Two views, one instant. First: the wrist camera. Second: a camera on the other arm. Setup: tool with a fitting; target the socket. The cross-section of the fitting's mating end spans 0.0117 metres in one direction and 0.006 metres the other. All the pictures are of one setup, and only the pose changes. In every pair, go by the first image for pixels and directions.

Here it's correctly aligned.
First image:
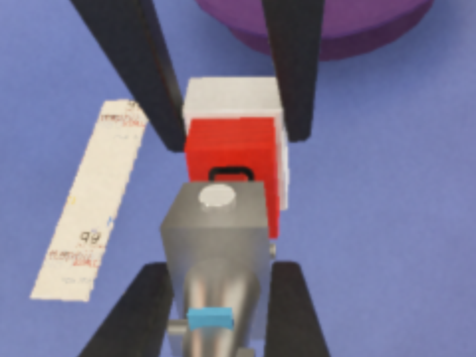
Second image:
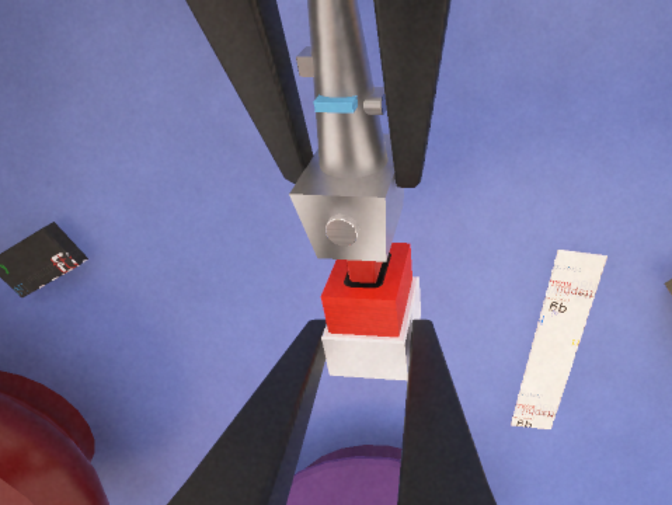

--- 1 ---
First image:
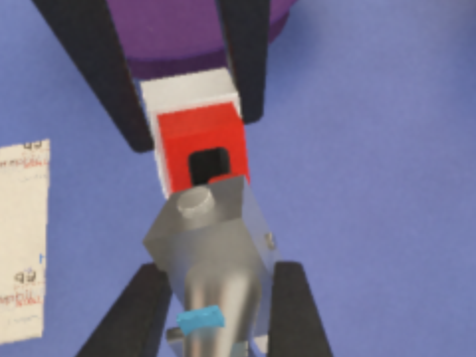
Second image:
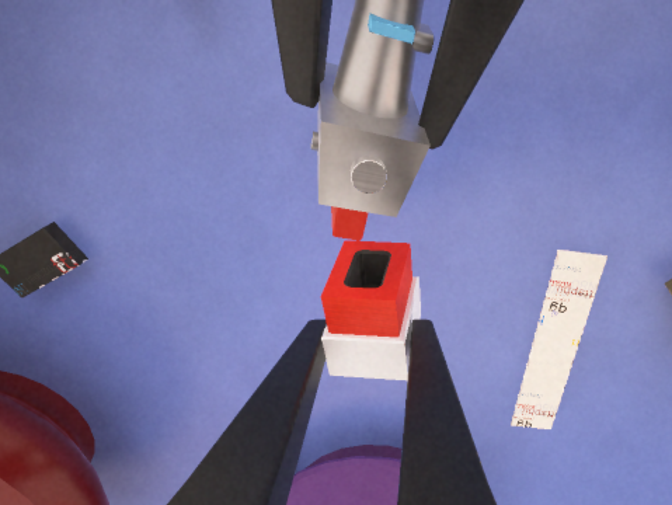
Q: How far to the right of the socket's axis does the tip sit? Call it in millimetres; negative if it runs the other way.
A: 3.0

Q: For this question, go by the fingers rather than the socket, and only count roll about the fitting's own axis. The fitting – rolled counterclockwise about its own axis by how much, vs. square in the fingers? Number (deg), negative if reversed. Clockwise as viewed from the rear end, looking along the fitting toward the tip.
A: 16

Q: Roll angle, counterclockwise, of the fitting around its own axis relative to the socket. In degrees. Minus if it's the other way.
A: 16

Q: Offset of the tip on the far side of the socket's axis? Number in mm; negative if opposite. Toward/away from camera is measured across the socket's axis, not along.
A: -3.4
